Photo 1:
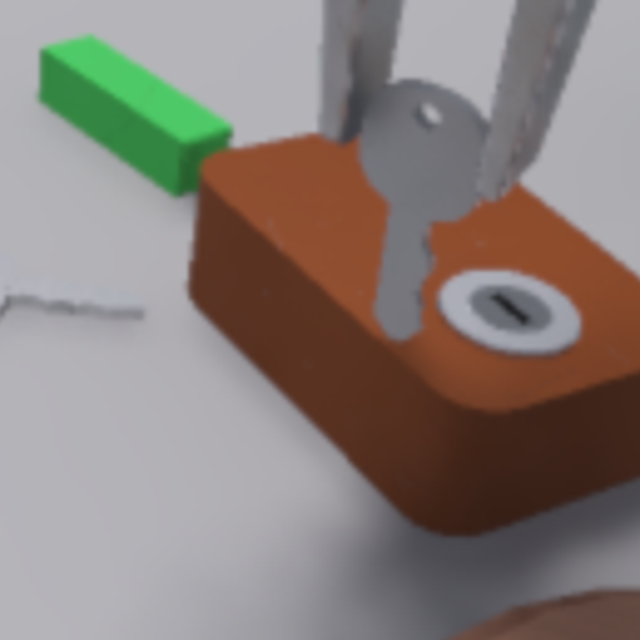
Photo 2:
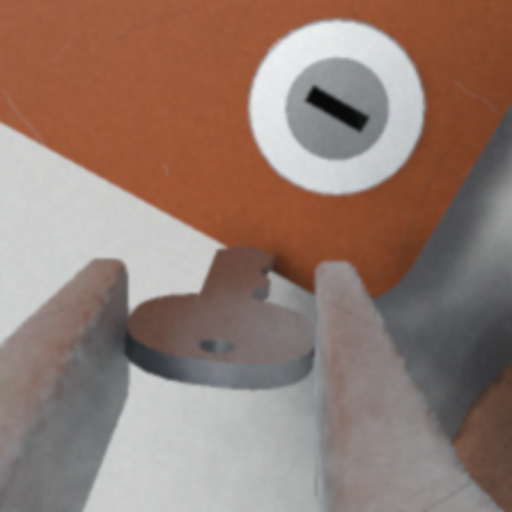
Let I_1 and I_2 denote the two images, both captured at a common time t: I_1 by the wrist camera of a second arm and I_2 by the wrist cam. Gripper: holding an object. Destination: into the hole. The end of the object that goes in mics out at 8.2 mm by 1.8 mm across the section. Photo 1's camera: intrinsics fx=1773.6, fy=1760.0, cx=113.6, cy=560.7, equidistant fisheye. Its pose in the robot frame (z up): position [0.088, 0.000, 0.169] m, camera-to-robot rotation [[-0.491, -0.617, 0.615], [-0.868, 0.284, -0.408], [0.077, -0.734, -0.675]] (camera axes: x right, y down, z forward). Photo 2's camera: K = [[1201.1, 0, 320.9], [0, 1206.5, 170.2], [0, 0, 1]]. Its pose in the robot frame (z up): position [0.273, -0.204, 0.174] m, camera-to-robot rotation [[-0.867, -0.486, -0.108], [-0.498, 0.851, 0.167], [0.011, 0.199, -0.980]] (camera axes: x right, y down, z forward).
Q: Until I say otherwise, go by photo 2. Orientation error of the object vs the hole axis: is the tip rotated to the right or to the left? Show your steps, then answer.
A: Tip at (248, 252)
30 mm back along its center line: (225, 326)
If it were straight, that would be at (235, 322)
The difference has a component of 9.9 px to the left
At about 8.7 px/mm, that's 9.9 / 8.7 = 1.1 mm
Its rear end leans asin(1.1 / 30) = 2° that way, so its tip points to the right
=> right
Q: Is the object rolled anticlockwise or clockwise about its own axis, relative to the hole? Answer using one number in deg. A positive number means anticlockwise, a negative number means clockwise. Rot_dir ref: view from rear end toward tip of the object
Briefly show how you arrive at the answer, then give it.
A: Across its tip, its midline runs from (239, 251) to (256, 253)
Matched to the hole, that would run from (240, 248) to (255, 257)
So it's rolled about 23° anticlockwise
=> 23
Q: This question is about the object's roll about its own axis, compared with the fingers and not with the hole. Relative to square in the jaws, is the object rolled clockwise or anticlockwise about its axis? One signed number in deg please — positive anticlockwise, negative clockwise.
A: -6
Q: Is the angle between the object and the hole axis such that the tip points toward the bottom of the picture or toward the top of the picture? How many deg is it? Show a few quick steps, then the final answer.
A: Tip at (248, 252)
30 mm back along its center line: (225, 326)
If it were straight, that would be at (235, 322)
The difference has a component of 4.1 px toward the bottom of the picture
At about 8.34 px/mm, that's 4.1 / 8.34 = 0.5 mm
Its rear end leans asin(0.5 / 30) = 1° that way, so its tip points toward the top of the picture
=> up, 1 degree
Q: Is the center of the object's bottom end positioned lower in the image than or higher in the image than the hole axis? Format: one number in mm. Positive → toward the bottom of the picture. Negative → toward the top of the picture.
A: 20.1
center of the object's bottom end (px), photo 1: (396, 336)
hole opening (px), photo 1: (510, 308)
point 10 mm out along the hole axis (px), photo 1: (523, 258)
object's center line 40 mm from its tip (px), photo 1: (431, 114)
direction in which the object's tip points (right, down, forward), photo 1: [-0.04, 0.74, 0.67]
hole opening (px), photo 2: (337, 109)
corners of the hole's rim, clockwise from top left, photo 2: (313, 84), (370, 117), (360, 133), (303, 100)
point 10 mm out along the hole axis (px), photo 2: (339, 120)
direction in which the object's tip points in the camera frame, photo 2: [0.03, -0.21, 0.98]
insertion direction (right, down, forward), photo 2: [-0.01, -0.20, 0.98]
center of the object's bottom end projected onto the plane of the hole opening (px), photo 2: (248, 252)
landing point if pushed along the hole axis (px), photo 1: (396, 337)
